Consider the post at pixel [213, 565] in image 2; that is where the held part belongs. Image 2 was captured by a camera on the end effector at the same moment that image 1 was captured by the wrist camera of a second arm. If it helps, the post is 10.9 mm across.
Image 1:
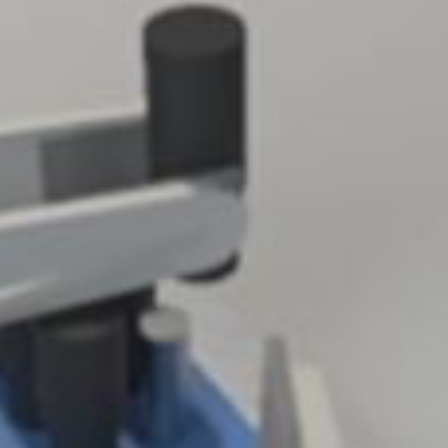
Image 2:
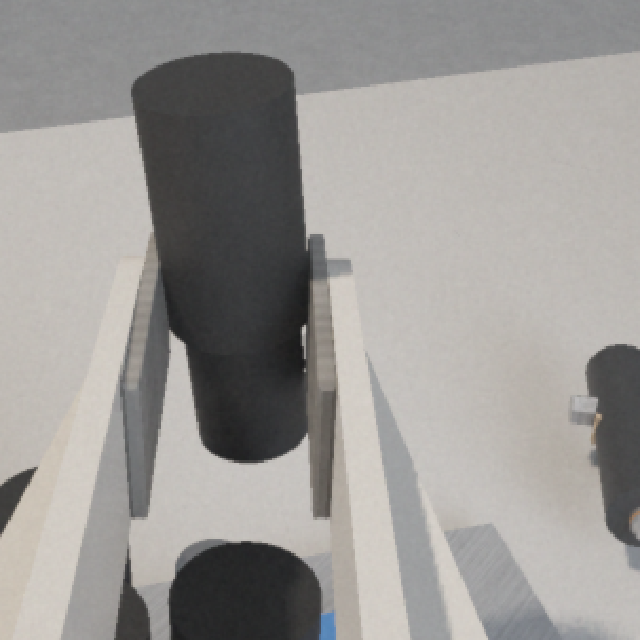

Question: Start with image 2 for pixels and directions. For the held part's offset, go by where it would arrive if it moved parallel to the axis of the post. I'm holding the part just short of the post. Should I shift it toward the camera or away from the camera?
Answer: I should shift it toward the camera.
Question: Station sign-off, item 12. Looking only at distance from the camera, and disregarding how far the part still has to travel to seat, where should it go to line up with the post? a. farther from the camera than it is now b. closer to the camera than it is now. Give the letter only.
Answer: b
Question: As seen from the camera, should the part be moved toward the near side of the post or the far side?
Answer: near
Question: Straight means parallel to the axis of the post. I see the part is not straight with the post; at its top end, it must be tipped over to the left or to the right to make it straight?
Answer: It must be tipped to the right.
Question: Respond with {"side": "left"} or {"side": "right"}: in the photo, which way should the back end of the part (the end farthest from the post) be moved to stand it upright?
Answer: {"side": "right"}
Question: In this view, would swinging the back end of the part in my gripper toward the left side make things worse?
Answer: Yes
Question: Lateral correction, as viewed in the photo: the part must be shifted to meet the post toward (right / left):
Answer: Left
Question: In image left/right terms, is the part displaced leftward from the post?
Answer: No
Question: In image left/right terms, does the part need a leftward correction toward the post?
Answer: Yes
